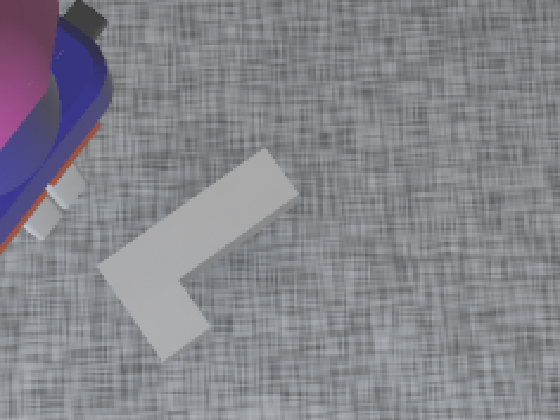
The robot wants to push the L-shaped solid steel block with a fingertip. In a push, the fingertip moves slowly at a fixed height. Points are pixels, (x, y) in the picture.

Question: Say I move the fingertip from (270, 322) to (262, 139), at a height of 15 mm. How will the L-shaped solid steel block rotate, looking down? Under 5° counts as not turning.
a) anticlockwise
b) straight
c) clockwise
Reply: a

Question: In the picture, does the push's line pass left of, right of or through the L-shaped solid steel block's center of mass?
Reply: Right of it

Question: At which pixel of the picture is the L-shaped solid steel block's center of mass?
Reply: (193, 253)

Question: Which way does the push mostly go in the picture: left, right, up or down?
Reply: up
